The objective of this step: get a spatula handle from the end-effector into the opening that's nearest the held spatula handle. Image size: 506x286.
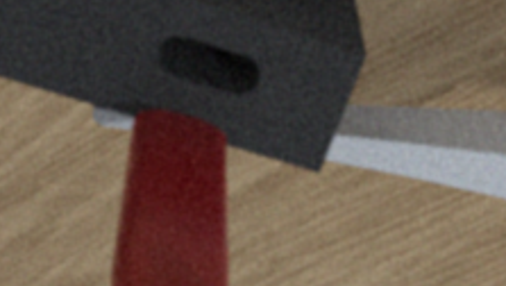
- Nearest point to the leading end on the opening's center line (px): (208, 66)
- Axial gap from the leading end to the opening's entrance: 0 mm
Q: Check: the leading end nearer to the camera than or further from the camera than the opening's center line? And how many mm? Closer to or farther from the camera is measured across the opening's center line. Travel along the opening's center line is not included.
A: 9 mm further
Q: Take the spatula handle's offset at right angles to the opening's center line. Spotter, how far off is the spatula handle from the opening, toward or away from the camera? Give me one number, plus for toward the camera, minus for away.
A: -9 mm
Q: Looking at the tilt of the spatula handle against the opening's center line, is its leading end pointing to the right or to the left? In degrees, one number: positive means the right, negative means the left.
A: -1
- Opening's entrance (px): (209, 65)
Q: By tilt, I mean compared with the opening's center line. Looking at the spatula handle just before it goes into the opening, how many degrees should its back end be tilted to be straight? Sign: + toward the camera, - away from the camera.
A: -3°
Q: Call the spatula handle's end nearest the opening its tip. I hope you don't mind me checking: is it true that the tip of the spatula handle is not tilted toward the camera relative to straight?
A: Yes
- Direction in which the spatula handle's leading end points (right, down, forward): [-0.07, -0.35, 0.94]
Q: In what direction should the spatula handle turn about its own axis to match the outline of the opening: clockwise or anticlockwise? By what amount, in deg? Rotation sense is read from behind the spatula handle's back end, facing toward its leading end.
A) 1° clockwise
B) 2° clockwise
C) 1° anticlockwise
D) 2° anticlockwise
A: B
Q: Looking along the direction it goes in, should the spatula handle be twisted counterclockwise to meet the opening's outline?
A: No.
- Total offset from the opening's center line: 9 mm
